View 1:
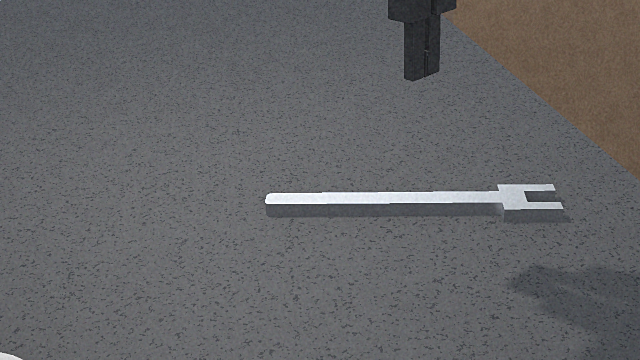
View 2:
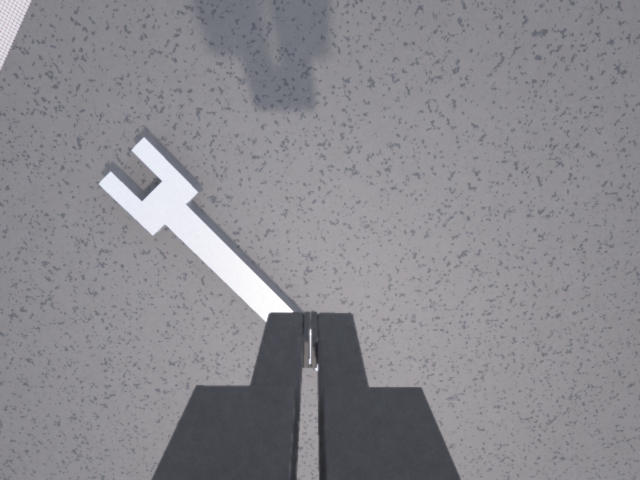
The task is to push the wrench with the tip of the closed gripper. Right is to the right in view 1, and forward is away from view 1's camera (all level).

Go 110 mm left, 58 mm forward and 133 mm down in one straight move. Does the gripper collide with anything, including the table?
No.
